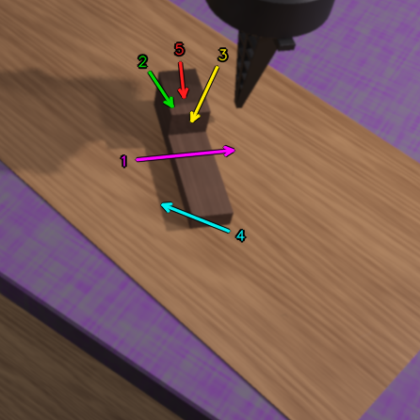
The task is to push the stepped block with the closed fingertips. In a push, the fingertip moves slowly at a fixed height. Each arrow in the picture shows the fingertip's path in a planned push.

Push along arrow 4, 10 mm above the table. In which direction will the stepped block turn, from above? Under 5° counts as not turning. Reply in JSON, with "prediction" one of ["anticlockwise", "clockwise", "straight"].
{"prediction": "clockwise"}

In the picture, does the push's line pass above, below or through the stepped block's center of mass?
Below it
